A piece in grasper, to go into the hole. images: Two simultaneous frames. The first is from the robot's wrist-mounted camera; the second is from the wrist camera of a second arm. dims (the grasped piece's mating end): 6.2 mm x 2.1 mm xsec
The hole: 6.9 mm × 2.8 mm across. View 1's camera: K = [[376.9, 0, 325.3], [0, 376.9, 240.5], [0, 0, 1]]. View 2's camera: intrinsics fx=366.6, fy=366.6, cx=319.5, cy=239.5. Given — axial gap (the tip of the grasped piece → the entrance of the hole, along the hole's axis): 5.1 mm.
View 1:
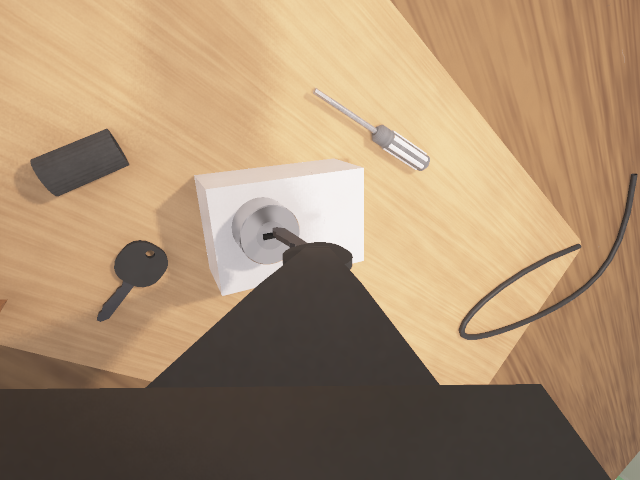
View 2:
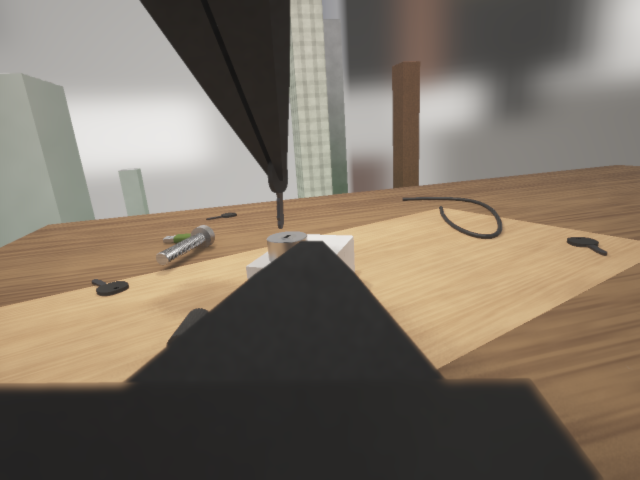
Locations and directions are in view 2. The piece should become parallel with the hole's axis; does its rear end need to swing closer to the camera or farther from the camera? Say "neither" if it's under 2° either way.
closer
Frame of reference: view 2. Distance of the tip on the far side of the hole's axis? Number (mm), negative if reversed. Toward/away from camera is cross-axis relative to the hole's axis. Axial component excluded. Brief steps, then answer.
View 2: tip at (280, 228), hole at (287, 236)
View 1: tip at (274, 230), hole at (271, 235)
Let g be the gap along the axis, d the offset away from view 2's camera, and s the offset to the right in view 2
s ≈ -3.6 mm
In view 2 it looks 5.4 mm out along the axis: 0.96 g + 0.26 d = 5.4
In view 1 it looks -2.6 mm across the axis (down is positive): -0.98 d + 0.18 s = -2.6
Solving: g = 5.1 mm, d = 2.0 mm
=> +2.0
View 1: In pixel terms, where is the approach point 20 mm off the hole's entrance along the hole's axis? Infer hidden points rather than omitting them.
(288, 252)
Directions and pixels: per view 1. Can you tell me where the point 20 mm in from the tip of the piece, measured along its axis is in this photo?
(298, 246)
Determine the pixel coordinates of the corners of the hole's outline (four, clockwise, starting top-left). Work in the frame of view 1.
(262, 234), (278, 230), (279, 237), (263, 240)
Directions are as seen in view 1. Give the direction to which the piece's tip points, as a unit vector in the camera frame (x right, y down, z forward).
[-0.53, -0.31, 0.79]
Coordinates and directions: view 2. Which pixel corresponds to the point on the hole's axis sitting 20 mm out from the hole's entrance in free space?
(284, 205)
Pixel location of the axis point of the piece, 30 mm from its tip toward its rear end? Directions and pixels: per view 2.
(278, 180)
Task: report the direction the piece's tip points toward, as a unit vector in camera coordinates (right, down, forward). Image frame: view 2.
[0.02, 0.98, 0.19]
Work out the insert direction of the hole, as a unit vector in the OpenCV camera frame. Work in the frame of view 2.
[0.06, 0.96, 0.28]
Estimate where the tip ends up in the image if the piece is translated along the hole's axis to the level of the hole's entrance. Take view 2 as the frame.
(281, 236)
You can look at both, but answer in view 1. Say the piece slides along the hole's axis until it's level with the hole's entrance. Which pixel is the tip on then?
(270, 226)
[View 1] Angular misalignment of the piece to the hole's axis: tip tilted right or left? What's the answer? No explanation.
left
